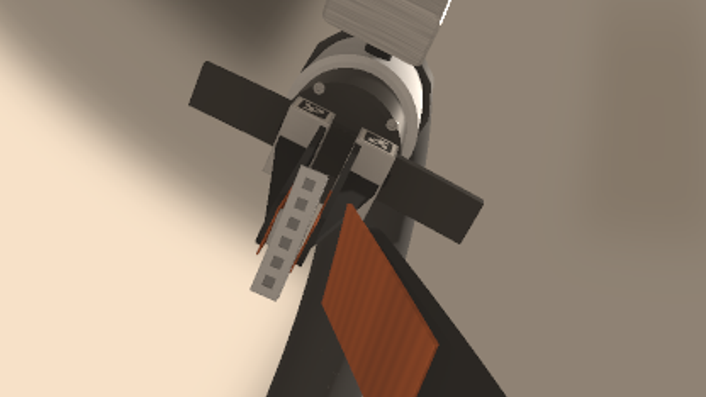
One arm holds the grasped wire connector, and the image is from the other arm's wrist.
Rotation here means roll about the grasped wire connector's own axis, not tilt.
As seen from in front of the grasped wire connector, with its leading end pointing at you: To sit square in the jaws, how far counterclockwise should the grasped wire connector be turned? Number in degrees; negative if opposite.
-5

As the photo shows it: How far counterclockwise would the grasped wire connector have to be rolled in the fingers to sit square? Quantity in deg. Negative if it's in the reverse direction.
-5

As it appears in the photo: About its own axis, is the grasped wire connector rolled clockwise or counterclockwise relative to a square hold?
counterclockwise
